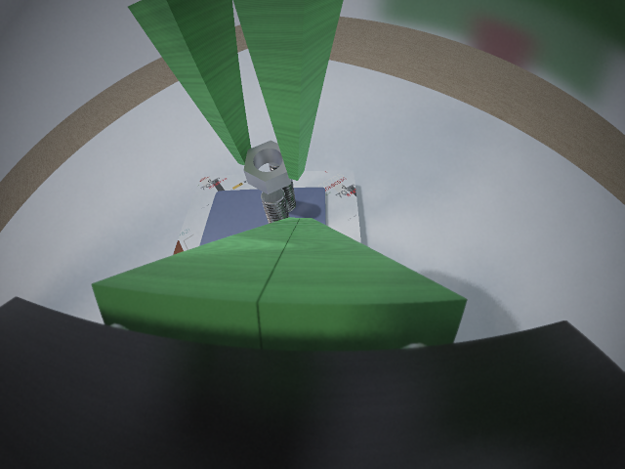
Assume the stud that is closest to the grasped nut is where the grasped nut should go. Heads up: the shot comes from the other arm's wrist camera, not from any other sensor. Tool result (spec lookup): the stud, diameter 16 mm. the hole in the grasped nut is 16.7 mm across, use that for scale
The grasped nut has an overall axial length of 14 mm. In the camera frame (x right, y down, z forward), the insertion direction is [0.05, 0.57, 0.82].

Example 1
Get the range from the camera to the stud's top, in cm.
17.3 cm
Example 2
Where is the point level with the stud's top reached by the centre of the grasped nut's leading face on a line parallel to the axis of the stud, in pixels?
(274, 192)
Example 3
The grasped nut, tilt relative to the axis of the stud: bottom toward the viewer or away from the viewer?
away
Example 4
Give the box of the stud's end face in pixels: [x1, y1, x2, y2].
[261, 186, 283, 202]
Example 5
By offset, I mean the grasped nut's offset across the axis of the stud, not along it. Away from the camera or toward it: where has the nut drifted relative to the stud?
Away from it
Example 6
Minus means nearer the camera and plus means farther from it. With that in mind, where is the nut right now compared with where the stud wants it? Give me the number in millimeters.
+1 mm
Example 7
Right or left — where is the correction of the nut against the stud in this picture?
Left
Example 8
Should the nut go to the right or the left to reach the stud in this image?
The left
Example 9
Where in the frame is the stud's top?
(272, 194)
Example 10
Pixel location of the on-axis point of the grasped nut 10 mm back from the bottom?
(268, 163)
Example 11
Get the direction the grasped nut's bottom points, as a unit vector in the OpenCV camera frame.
[-0.02, 0.38, 0.93]
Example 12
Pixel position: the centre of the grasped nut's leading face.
(270, 173)
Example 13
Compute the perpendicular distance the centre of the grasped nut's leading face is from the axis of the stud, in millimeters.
2 mm
